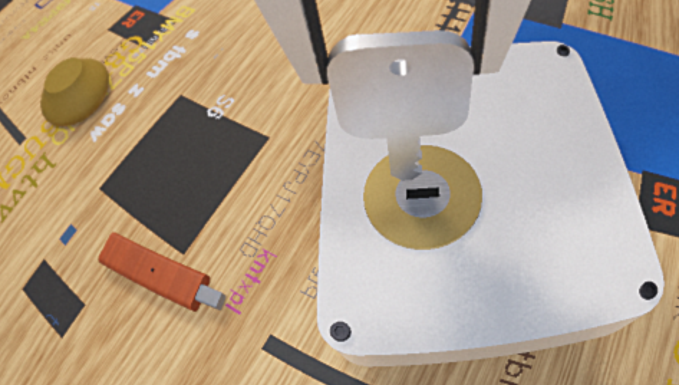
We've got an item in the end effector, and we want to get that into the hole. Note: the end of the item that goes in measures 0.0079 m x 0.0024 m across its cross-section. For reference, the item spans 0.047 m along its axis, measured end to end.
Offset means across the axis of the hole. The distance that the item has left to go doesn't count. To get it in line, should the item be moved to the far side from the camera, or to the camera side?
To the camera side, 3 mm.
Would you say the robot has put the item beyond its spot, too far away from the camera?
Yes
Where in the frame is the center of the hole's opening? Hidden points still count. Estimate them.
[422, 193]
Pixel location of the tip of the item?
[407, 176]
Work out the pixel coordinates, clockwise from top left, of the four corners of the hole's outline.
[405, 189], [438, 187], [439, 197], [406, 199]
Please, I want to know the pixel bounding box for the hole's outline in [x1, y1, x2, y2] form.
[405, 187, 439, 199]
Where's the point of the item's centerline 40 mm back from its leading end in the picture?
[400, 65]
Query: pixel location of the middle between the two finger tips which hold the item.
[400, 71]
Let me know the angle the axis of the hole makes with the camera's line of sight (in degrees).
28°
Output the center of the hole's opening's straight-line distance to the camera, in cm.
11.6 cm
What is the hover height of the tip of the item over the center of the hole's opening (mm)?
3 mm
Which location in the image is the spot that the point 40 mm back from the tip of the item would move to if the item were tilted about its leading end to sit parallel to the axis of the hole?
[400, 65]
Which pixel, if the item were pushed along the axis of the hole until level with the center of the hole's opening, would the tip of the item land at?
[407, 182]
